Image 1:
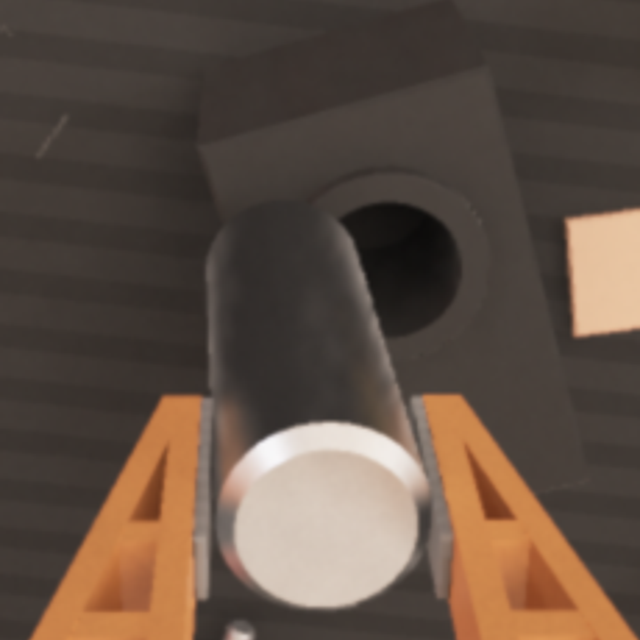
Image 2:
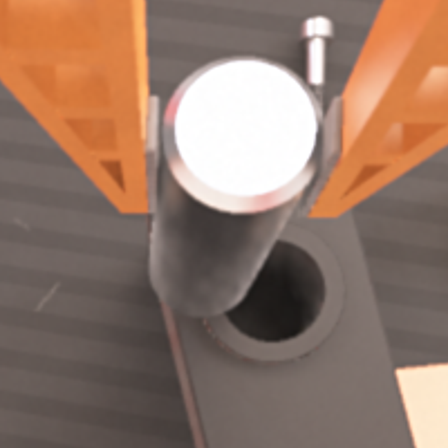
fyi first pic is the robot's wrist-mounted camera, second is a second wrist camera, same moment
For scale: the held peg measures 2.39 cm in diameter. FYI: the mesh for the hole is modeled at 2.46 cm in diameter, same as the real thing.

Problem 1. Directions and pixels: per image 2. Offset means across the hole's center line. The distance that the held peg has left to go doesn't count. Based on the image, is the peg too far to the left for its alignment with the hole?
Yes
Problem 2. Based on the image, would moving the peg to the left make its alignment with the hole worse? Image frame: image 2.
Yes
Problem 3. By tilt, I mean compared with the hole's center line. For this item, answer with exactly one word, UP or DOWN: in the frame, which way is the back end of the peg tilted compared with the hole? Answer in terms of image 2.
UP
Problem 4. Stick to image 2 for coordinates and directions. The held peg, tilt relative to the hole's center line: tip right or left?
left
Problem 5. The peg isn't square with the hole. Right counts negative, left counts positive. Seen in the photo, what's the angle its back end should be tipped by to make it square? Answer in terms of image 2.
2.8°
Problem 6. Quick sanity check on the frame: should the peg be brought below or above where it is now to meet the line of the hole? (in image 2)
Below
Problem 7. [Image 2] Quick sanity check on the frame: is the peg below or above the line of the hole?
Above
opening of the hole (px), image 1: (386, 271)
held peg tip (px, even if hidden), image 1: (281, 266)
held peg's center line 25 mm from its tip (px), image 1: (293, 335)
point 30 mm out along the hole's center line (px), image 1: (405, 362)
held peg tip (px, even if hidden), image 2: (200, 268)
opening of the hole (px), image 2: (272, 290)
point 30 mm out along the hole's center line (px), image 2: (291, 258)
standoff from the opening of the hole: 5 mm
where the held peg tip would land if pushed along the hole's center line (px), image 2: (199, 273)
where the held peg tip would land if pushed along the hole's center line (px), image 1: (280, 252)
